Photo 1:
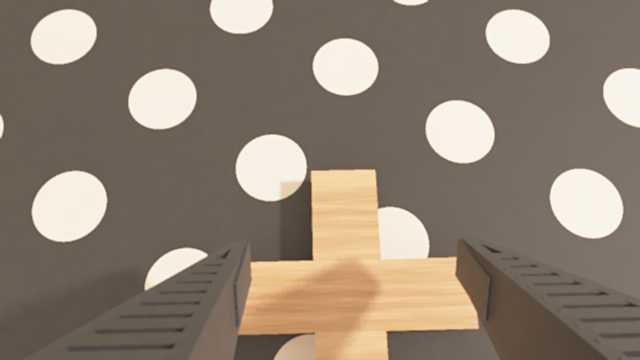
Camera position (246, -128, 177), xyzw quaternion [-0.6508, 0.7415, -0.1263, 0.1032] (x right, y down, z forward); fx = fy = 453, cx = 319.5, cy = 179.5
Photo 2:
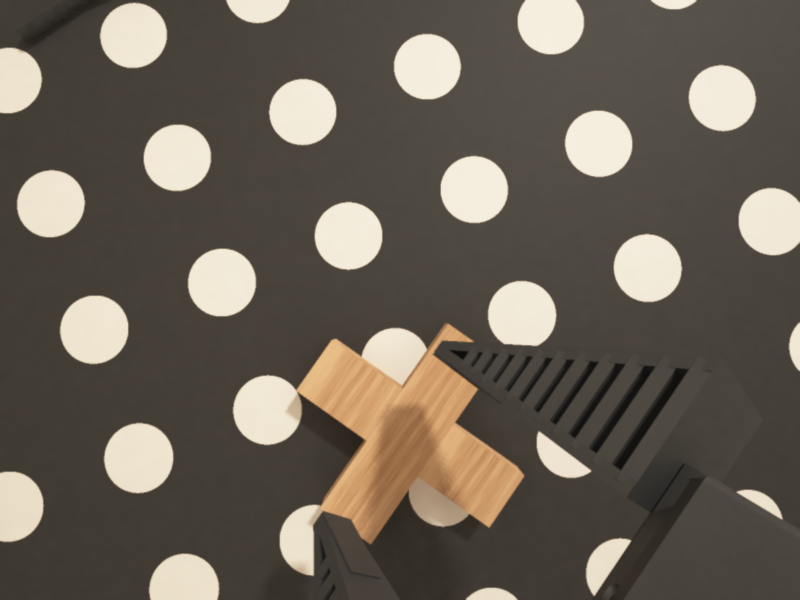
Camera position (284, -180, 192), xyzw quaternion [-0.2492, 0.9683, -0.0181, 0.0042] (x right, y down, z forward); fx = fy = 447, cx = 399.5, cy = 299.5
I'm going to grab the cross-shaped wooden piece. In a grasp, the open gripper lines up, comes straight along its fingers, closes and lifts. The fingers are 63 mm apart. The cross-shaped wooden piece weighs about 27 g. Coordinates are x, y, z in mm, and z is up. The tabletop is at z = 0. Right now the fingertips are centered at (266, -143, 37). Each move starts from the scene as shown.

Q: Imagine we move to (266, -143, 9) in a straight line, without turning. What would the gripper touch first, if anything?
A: The cross-shaped wooden piece

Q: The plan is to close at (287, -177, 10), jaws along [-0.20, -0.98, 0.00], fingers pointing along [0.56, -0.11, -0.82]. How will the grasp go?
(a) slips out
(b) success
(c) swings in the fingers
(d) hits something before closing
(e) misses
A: d

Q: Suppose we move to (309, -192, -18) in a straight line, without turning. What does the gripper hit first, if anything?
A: The cross-shaped wooden piece

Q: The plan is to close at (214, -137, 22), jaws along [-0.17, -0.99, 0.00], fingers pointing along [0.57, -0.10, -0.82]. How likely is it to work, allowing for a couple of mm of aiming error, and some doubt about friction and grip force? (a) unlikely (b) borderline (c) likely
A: a

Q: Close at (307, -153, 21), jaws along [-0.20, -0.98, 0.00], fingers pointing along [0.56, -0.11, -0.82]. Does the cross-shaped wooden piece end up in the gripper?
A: No

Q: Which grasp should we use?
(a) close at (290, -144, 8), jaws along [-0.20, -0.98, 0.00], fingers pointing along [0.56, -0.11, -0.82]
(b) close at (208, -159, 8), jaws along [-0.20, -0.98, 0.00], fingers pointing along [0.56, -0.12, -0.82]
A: (a)
